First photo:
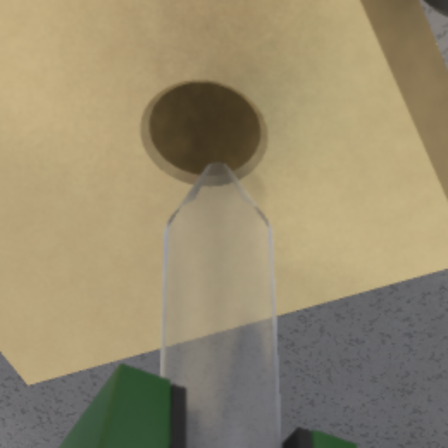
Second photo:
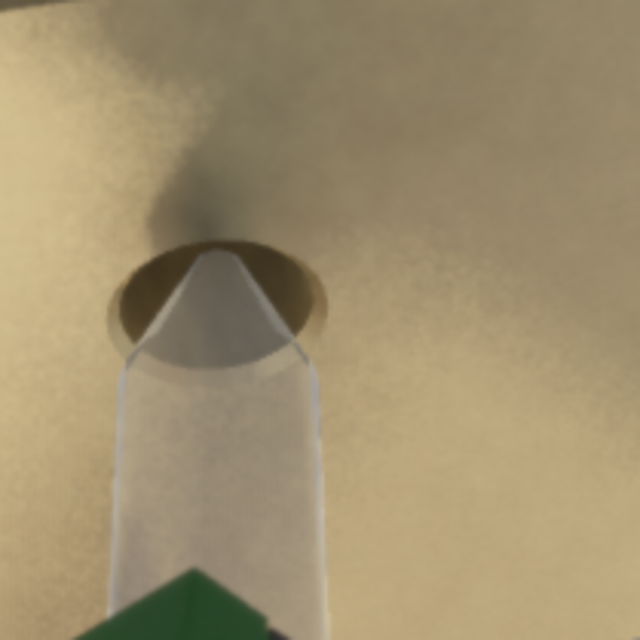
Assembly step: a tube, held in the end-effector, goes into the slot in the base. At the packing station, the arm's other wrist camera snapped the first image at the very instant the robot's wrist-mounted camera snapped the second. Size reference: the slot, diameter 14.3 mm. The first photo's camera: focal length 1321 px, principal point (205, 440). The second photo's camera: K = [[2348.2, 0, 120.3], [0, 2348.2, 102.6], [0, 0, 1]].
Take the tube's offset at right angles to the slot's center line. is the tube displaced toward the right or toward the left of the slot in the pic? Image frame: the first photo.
toward the right
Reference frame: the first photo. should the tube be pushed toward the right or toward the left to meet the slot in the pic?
toward the left
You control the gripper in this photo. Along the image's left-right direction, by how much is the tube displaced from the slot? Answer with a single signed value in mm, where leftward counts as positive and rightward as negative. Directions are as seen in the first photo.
-3 mm
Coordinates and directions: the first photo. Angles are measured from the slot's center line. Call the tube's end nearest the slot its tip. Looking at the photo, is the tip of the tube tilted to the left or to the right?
To the left.
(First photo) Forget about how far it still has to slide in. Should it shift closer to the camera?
Yes
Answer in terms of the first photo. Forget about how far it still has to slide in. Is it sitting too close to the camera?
No
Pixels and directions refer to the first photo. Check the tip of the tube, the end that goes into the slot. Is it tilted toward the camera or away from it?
Toward the camera
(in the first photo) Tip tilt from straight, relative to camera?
2° toward the camera.
